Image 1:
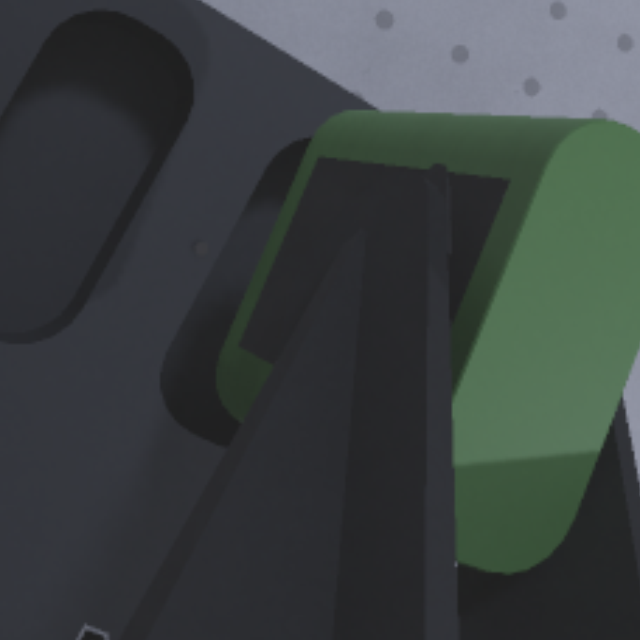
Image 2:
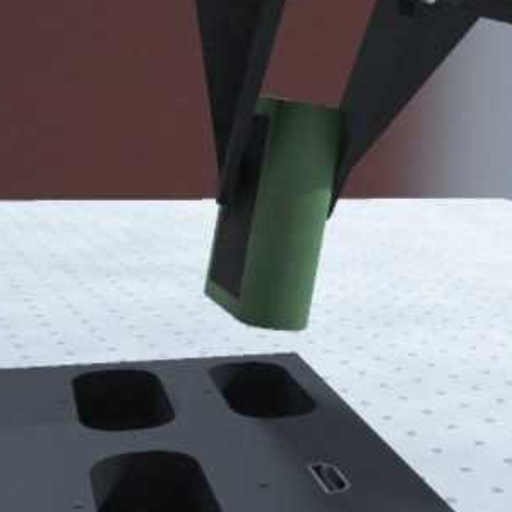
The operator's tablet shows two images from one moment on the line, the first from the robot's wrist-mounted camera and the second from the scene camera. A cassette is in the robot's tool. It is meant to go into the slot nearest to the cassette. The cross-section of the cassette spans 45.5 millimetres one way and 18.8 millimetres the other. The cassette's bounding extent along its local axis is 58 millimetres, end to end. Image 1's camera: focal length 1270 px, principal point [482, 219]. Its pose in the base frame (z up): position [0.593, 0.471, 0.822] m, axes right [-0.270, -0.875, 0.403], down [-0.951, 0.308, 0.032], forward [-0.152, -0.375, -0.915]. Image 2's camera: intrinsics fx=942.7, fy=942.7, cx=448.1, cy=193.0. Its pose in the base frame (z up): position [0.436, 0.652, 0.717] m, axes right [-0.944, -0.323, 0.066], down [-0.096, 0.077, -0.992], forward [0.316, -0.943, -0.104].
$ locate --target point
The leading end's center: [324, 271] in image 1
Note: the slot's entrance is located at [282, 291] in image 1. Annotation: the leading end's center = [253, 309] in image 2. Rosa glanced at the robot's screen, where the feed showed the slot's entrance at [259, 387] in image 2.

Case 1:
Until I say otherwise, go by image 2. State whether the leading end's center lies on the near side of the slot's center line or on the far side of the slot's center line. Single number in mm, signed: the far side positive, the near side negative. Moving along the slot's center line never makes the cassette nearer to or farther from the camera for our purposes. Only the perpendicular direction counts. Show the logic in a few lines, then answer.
Image 2: leading end at [253, 309], slot at [259, 387]
Image 1: leading end at [324, 271], slot at [282, 291]
Let g be the gap along the axis, d the offset away from image 2's camera, and s the offset to the right in image 2
s ≈ -2.8 mm
In image 2 it looks 21.0 mm out along the axis: 0.95 g + 0.31 d = 21.0
In image 1 it looks -4.3 mm across the axis (down is positive): -0.92 d + 0.4 s = -4.3
Solving: g = 21.0 mm, d = 3.5 mm
Answer: 3.5

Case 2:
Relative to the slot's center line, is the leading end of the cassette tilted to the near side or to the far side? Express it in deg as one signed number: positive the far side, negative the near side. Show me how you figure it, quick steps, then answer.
If it were straight, the cassette would be seen about 77° from end-on
It's seen about 79° from end-on
Its back end leans 79 - 77 = 2° to the far side, so its leading end points to the near side
Answer: -2

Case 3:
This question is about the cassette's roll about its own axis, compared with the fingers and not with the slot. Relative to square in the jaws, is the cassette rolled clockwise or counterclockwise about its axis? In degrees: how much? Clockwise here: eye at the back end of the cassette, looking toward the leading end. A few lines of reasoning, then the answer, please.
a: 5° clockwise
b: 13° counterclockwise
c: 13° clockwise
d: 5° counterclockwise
Across its leading end, its midline runs from [220, 307] to [285, 312]
Square in the fingers, that would run from [218, 305] to [286, 313]
So it's rolled about 13° counterclockwise
Answer: b

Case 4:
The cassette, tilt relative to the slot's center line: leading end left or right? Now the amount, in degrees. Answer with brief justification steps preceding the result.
Leading end at [253, 309]
50 mm back along its center line: [284, 131]
If it were straight, that would be at [261, 128]
The difference has a component of 23.4 px right
At about 3.74 px/mm, that's 23.4 / 3.74 = 6.3 mm
Its back end leans asin(6.3 / 50) = 7° that way, so its leading end points left
Answer: left, 7°

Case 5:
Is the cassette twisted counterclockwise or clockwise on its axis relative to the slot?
counterclockwise

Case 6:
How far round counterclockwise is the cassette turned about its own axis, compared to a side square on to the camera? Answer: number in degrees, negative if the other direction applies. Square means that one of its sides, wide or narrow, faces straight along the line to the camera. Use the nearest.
21
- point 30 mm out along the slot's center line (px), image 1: [341, 311]
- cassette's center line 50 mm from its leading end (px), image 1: [516, 332]
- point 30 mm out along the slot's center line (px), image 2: [264, 280]
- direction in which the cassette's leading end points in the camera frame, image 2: [-0.18, 0.98, 0.04]
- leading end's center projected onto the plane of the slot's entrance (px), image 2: [249, 383]
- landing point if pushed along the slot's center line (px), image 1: [284, 262]

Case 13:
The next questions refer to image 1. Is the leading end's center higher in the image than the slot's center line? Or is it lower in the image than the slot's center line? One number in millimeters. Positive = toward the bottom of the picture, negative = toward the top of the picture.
-4.4

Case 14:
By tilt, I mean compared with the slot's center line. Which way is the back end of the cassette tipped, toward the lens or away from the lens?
Away from the lens

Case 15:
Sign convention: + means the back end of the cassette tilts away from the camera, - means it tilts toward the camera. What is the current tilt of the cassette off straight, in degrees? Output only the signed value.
+7
